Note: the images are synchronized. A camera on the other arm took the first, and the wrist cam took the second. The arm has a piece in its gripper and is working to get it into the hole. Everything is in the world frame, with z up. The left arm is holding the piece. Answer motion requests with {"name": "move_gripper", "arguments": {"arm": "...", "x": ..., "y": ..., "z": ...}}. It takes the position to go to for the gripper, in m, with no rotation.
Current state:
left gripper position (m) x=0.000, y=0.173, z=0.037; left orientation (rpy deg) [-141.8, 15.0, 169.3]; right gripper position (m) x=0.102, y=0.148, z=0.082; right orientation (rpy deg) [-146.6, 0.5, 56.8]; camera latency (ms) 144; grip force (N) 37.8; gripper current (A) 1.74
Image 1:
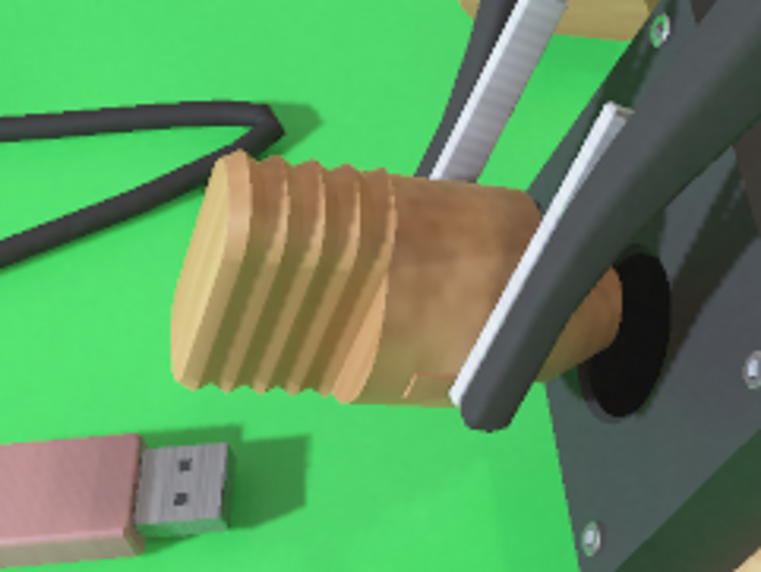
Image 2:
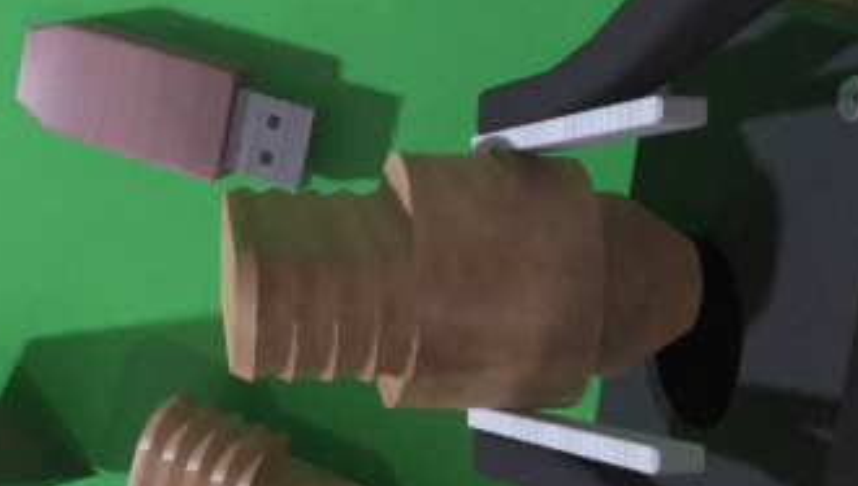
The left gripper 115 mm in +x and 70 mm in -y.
{"name": "move_gripper", "arguments": {"arm": "left", "x": 0.115, "y": 0.103, "z": 0.037}}
